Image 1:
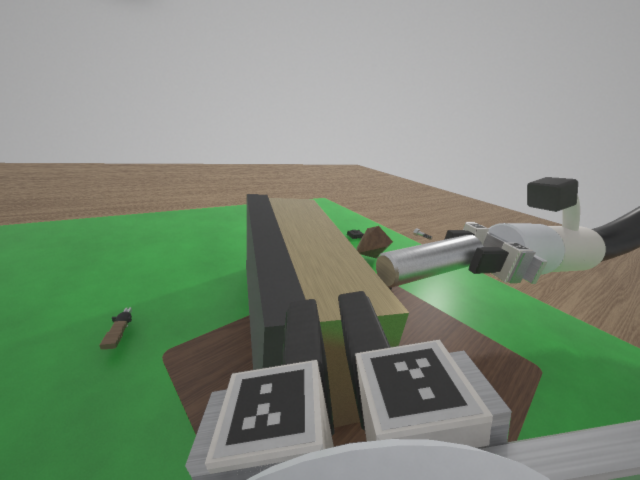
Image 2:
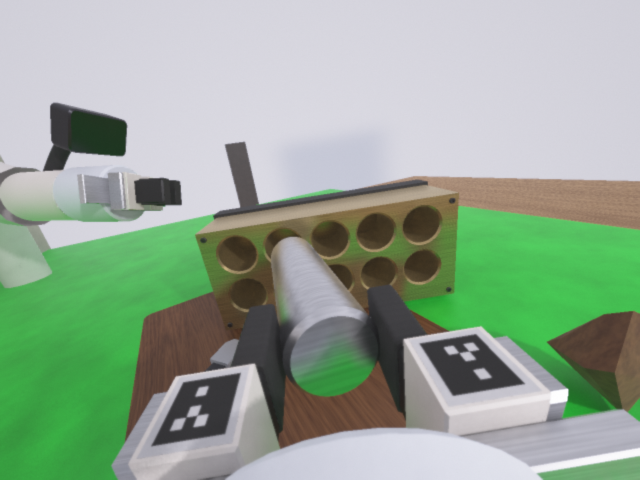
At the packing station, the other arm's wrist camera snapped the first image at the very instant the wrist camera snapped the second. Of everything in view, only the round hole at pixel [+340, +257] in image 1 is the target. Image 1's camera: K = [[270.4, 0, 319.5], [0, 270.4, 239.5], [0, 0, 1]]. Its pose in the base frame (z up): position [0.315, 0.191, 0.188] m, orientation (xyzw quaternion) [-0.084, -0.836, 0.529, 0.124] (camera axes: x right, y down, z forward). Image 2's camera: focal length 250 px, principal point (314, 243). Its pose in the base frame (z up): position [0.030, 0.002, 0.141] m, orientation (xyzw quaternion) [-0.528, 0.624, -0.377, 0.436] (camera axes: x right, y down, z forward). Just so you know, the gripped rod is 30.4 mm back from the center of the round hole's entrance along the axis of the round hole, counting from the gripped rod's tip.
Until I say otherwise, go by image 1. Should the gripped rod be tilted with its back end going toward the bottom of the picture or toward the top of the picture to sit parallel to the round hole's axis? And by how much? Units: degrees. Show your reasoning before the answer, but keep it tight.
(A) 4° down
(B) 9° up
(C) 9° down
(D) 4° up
Tip at (385, 270)
50 mm back along its center line: (429, 259)
If it were straight, that would be at (433, 268)
The difference has a component of 8.4 px toward the top of the picture
At about 1.09 px/mm, that's 8.4 / 1.09 = 7.7 mm
Its back end leans asin(7.7 / 50) = 9° that way, so its tip points toward the bottom of the picture
=> C
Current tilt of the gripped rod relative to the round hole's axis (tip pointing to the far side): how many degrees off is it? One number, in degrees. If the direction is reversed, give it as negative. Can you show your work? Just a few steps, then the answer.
Tip at (385, 270)
50 mm back along its center line: (429, 259)
If it were straight, that would be at (433, 268)
The difference has a component of 3.2 px to the far side
At about 0.74 px/mm, that's 3.2 / 0.74 = 4.3 mm
Its back end leans asin(4.3 / 50) = 5° that way, so its tip points to the near side
=> -5
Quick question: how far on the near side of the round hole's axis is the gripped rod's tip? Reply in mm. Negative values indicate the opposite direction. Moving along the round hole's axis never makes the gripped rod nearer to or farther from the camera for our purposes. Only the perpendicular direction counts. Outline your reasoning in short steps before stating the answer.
Image 1: tip at (385, 270), round hole at (340, 257)
Image 2: tip at (292, 257), round hole at (330, 240)
Let g be the gap along the axis, d the offset away from image 1's camera, and s the offset downward in image 1
s ≈ 13.4 mm
In image 1 it looks 38.2 mm out along the axis: 0.93 g - 0.36 d + 0.01 s = 38.2
In image 2 it looks 2.3 mm out along the axis: 0.34 g + 0.65 d + 0.68 s = 2.3
Solving: g = 30.7 mm, d = -26.5 mm
=> +26.5
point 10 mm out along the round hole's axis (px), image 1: (350, 256)
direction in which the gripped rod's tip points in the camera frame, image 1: [-0.91, 0.15, -0.39]
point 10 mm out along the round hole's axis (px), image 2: (331, 244)
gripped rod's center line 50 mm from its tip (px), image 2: (304, 284)
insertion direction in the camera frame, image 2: [-0.06, -0.33, 0.94]
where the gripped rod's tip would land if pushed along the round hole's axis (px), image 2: (293, 243)
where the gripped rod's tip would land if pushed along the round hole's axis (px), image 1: (352, 272)
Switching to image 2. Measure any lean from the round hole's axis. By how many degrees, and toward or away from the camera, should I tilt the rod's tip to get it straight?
5 degrees, toward the camera.
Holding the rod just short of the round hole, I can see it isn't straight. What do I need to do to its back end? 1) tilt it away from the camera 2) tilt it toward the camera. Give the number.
1
